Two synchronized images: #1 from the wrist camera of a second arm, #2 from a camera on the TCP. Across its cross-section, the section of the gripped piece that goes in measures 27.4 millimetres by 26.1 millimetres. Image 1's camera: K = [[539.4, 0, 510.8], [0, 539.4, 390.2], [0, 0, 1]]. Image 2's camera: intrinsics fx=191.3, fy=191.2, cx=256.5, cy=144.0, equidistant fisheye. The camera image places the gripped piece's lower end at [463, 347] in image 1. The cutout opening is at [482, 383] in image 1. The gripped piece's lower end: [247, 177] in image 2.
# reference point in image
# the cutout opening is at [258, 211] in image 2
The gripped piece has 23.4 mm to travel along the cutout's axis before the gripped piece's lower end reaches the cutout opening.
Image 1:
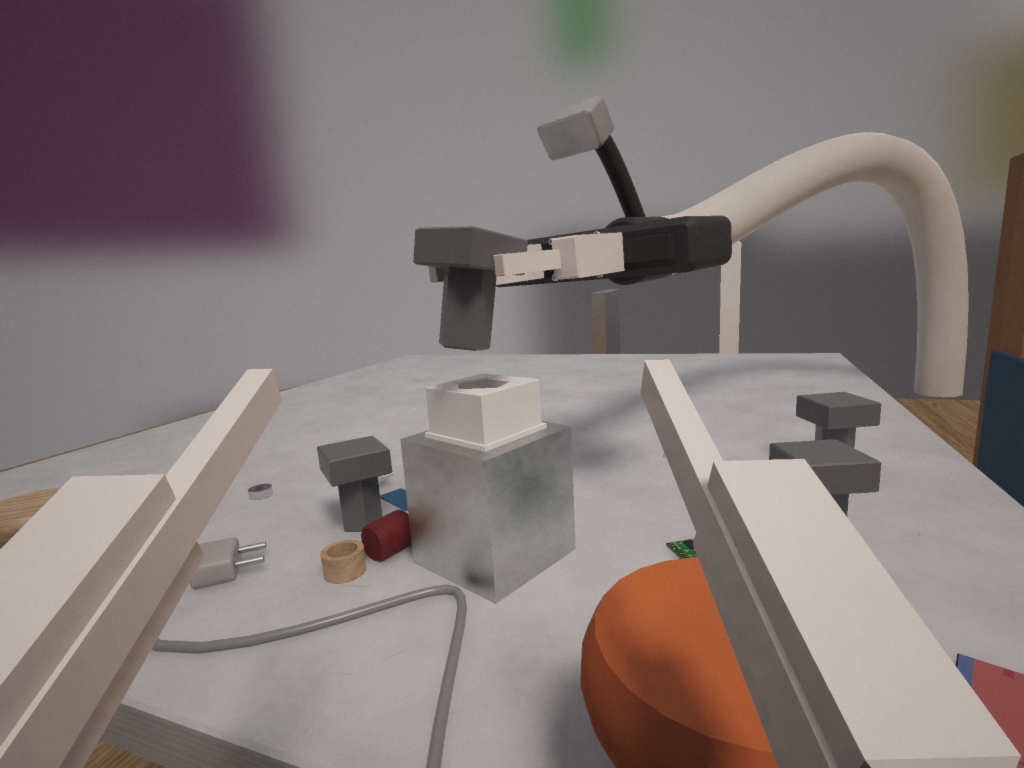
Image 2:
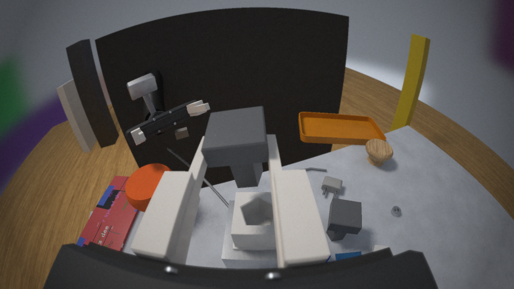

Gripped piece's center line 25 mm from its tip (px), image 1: [467, 299]
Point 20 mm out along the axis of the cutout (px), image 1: [479, 348]
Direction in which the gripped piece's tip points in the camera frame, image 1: [-0.10, 0.98, 0.15]
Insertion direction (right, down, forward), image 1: [0.06, 0.98, 0.21]
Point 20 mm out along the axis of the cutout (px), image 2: [257, 197]
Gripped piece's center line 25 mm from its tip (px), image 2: [242, 158]
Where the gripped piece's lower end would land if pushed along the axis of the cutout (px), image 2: [249, 194]
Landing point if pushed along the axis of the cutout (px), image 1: [466, 391]
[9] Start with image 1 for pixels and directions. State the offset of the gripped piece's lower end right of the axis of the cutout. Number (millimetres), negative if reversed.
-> -9.1
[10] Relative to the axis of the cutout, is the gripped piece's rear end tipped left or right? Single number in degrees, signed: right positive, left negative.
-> +9
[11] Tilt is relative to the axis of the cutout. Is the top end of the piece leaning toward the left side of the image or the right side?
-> Right side
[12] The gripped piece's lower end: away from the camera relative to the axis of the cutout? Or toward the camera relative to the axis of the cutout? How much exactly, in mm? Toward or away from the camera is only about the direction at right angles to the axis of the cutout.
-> 20.6 mm toward
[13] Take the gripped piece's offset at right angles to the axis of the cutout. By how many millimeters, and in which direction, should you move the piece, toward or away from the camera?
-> 20.6 mm away from the camera
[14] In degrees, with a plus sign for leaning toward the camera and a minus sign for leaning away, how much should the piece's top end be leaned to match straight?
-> +3°
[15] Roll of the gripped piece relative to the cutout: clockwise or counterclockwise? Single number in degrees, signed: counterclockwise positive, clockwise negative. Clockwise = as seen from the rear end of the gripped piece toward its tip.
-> +2
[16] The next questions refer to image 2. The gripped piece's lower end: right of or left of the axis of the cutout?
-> Left
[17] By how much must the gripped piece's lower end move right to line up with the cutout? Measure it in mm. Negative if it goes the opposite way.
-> +6.7
